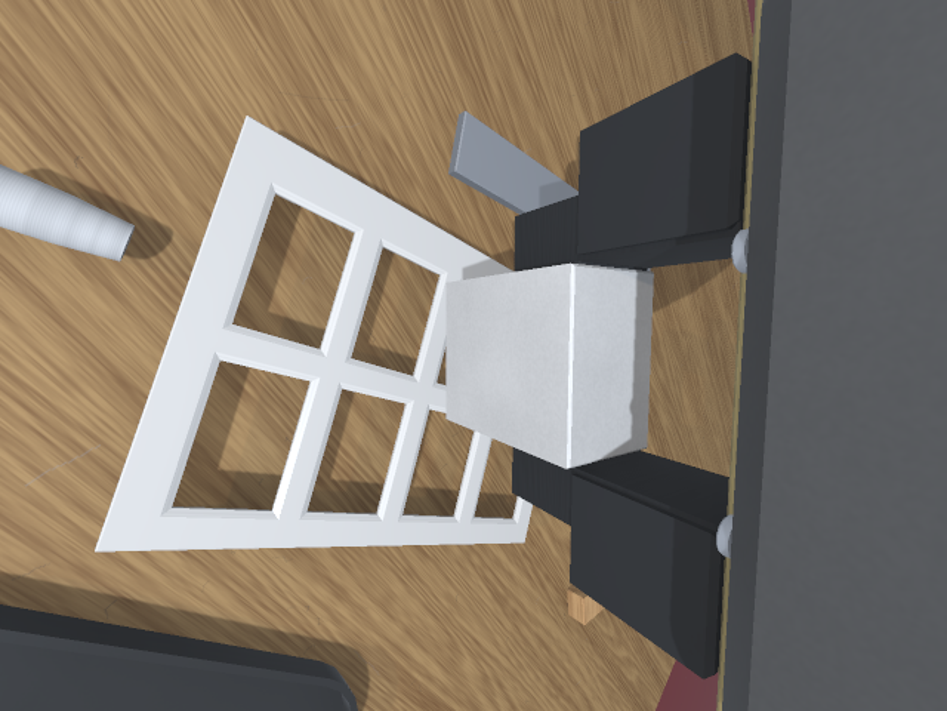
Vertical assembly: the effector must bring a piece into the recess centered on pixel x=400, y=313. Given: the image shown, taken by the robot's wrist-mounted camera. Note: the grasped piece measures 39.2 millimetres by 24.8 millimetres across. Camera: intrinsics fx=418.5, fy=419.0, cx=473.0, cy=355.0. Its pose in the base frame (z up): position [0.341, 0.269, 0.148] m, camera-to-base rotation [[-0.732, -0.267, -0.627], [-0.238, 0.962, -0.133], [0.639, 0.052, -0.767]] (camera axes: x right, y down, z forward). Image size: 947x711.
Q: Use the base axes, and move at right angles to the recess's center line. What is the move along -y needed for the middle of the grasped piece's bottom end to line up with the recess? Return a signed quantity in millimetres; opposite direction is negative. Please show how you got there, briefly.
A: Move down in the image ≈ -11.7 mm, along [-0.30, 0.96, 0.00]
Move farther from the camera ≈ -7.5 mm, along [-0.96, -0.30, 0.00]
y: -11.7 × 0.96 + -7.5 × -0.3 = -9.0 mm
Answer: 9.0

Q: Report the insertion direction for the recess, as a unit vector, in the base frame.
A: [0.00, 0.00, -1.00]

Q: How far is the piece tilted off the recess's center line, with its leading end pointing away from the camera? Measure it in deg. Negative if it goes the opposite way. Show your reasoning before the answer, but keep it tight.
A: Leading end at (480, 350)
30 mm back along its center line: (548, 357)
If it were straight, that would be at (559, 355)
The difference has a component of 10.1 px closer to the camera
At about 2.62 px/mm, that's 10.1 / 2.62 = 3.9 mm
Its rear end leans asin(3.9 / 30) = 7° that way, so its leading end points farther from the camera
Answer: 7

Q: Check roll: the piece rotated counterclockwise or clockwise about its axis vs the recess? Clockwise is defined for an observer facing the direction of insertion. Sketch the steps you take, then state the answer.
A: Across its leading end, its midline runs from (480, 412) to (481, 286)
Matched to the recess, that would run from (463, 411) to (497, 290)
So it's rolled about 18° counterclockwise
Answer: counterclockwise

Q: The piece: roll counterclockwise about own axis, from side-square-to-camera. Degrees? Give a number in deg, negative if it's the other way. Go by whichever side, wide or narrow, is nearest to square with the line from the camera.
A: 7

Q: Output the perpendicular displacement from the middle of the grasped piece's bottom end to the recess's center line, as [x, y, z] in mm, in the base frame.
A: [10.6, -9.0, 0.0]

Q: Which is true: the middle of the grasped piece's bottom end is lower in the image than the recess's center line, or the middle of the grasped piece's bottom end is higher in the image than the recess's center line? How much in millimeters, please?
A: lower, 11.7 mm

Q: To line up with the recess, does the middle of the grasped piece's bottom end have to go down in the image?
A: no

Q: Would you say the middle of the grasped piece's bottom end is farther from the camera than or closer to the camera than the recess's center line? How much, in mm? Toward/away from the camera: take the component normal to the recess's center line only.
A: farther, 7.5 mm

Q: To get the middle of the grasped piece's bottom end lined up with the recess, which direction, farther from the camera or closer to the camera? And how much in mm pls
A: closer, 7.5 mm
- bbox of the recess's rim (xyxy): [352, 245, 442, 376]
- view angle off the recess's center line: 30 degrees
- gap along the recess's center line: 35.3 mm
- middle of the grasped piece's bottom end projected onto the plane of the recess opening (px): (418, 346)
